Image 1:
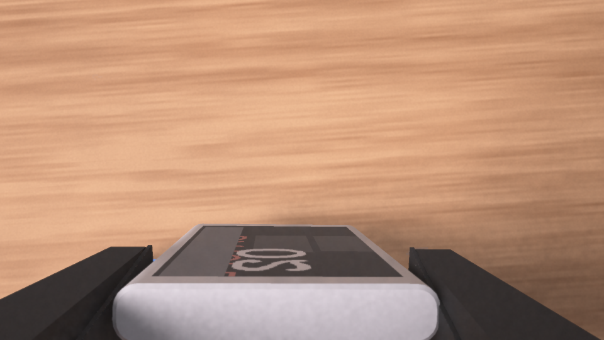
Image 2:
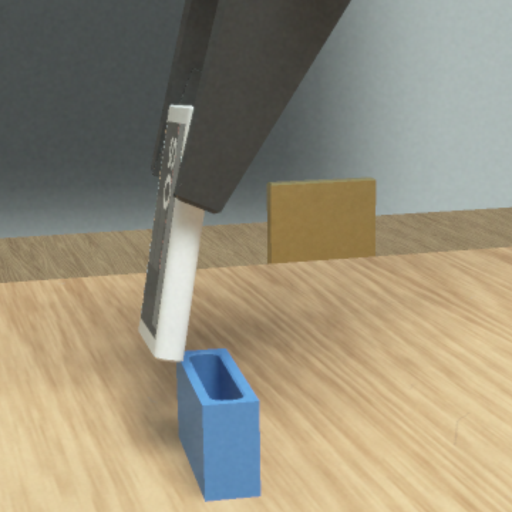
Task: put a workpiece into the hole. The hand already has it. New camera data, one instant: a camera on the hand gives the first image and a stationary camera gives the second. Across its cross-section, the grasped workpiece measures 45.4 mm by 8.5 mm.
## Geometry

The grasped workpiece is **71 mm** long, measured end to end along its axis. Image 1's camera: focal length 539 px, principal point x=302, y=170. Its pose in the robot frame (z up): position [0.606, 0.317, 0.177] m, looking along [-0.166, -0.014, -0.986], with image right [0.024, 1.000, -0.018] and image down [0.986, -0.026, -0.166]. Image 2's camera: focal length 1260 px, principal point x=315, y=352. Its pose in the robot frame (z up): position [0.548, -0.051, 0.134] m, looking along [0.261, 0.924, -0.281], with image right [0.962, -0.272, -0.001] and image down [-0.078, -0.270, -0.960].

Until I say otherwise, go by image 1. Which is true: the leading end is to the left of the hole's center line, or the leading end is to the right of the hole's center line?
right
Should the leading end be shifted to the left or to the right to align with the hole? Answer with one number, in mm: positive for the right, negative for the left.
-21
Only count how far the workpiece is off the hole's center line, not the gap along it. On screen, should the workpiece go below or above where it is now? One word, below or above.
below
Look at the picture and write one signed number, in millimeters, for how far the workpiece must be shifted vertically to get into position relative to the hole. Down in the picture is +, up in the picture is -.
+13 mm
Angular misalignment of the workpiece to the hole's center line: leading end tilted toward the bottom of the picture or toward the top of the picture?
up
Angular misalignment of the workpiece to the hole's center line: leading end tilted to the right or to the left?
left
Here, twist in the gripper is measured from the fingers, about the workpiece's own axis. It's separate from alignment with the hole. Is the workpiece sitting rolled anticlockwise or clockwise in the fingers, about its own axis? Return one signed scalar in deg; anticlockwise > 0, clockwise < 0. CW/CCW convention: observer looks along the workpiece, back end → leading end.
0
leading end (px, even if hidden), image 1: x=275, y=239
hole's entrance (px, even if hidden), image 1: x=199, y=288
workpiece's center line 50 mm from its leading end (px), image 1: x=277, y=281
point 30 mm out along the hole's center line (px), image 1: x=171, y=295
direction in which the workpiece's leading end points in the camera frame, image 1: [-0.06, -0.02, 1.00]
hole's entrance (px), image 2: x=214, y=374
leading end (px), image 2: x=159, y=346
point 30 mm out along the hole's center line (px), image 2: x=212, y=271
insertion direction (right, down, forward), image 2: [0.00, 0.96, 0.28]
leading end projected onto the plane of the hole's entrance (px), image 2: x=159, y=358
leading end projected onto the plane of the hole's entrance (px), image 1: x=275, y=240
